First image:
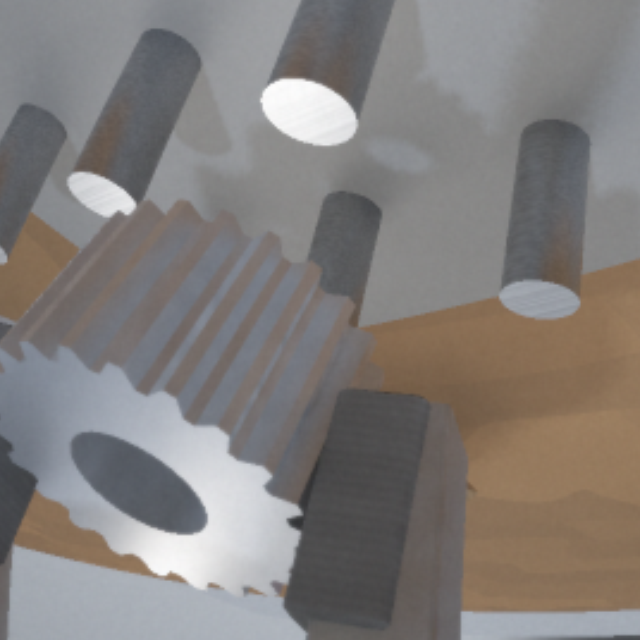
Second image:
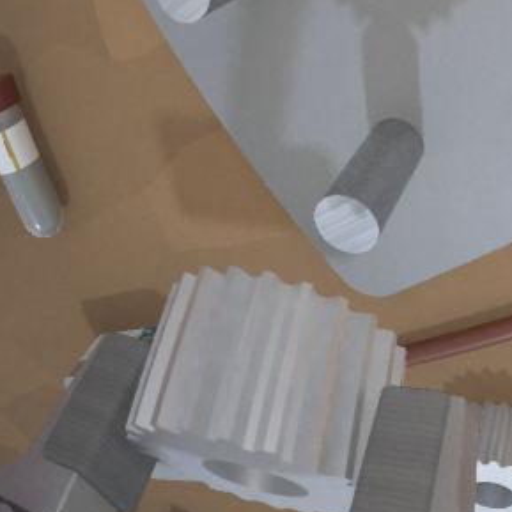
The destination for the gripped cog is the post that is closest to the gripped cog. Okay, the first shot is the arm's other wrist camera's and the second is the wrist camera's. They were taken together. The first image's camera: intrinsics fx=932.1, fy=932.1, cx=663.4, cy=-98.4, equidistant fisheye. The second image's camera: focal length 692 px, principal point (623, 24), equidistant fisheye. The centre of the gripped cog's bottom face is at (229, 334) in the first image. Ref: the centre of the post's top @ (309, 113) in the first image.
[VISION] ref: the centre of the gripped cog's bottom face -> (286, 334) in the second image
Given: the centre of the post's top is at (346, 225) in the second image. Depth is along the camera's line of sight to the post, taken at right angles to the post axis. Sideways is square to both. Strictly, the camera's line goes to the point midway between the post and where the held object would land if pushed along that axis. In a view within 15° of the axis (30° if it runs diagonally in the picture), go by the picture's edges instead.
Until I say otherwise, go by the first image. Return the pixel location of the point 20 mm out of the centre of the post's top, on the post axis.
(266, 246)
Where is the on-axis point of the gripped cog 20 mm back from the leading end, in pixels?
(148, 467)
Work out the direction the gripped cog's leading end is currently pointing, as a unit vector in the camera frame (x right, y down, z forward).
[0.05, -0.29, 0.96]
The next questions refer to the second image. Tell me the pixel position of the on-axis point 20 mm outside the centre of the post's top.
(305, 293)
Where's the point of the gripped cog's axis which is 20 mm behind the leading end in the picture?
(258, 462)
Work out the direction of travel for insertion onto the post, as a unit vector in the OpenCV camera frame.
[0.00, -0.30, 0.95]
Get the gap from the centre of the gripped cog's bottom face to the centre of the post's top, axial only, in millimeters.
31.2 mm
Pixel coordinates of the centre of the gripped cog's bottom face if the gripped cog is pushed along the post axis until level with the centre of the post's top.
(354, 220)
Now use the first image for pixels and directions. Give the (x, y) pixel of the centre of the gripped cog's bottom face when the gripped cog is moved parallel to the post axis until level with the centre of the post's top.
(298, 119)
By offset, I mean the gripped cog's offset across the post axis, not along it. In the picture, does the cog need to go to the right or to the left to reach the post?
It needs to go to the right.
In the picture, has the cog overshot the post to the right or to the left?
It has overshot to the left.
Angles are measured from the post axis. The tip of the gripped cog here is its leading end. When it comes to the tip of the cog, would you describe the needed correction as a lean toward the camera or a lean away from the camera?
Toward
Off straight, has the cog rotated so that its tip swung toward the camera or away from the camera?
Away from the camera
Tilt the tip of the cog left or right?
Left
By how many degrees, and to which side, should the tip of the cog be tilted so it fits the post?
12° to the left
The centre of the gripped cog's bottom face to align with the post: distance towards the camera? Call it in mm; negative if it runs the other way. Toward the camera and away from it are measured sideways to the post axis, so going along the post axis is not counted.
2.0
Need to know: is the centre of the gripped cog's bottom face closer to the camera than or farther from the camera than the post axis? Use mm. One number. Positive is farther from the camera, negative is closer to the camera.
2.0
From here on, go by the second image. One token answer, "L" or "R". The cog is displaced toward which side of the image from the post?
R
